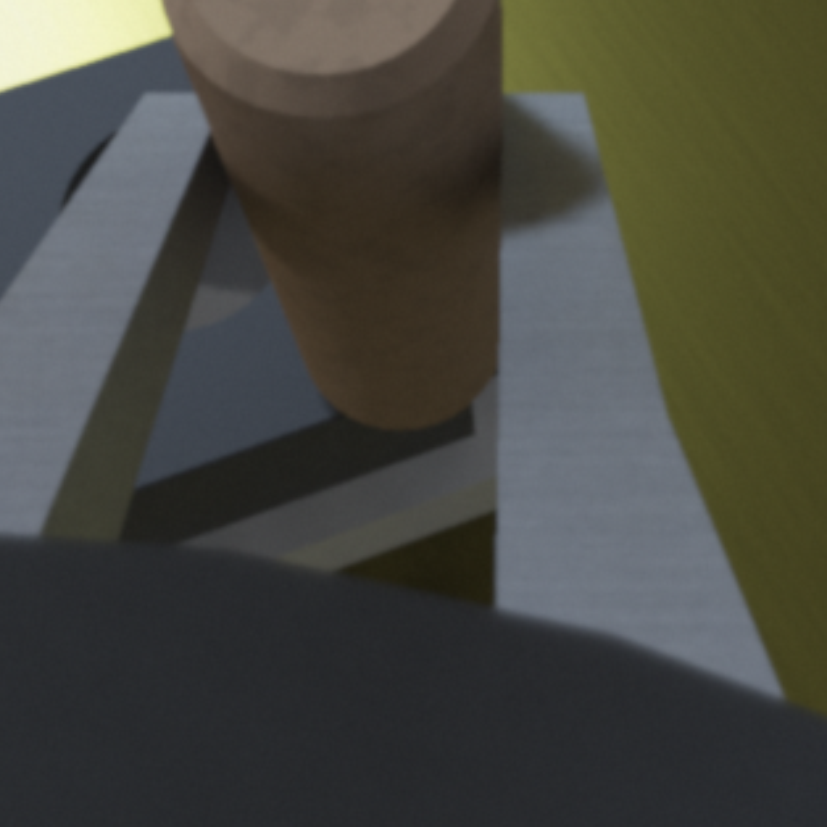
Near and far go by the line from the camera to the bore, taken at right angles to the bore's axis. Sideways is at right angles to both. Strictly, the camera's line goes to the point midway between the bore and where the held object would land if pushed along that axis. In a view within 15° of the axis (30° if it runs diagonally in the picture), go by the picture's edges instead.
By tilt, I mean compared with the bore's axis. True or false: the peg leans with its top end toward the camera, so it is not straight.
True
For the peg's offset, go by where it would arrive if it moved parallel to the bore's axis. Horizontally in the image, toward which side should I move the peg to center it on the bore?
The left.
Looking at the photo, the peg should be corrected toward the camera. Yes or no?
No
